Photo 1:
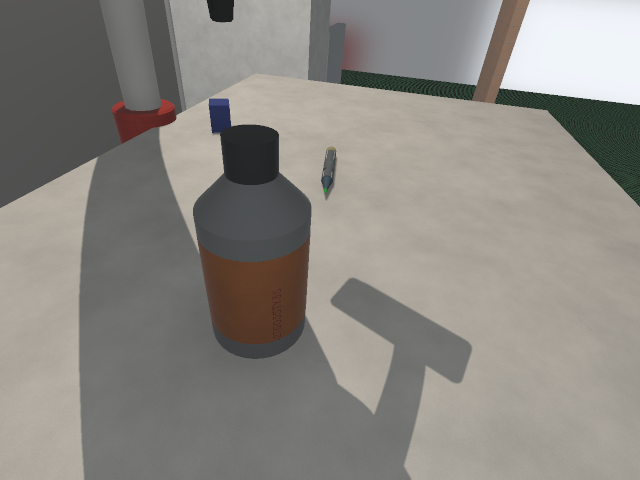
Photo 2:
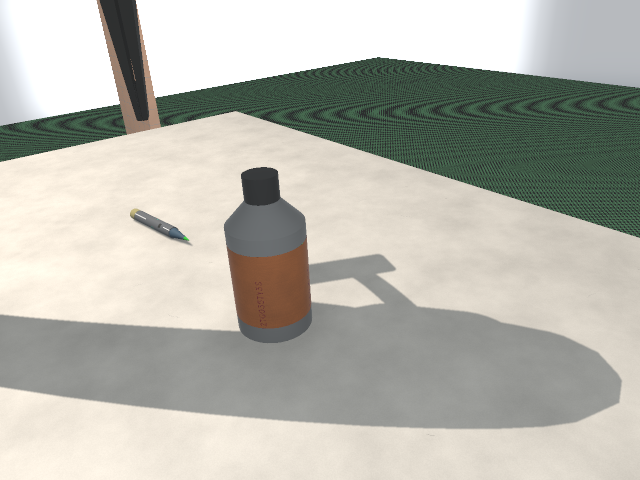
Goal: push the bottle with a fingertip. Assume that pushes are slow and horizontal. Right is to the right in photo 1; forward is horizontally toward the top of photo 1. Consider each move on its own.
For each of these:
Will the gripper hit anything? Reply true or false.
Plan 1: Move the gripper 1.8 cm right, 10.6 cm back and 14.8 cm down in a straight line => true
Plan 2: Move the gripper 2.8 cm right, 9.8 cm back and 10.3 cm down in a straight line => true
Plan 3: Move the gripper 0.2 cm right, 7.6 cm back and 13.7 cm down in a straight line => true
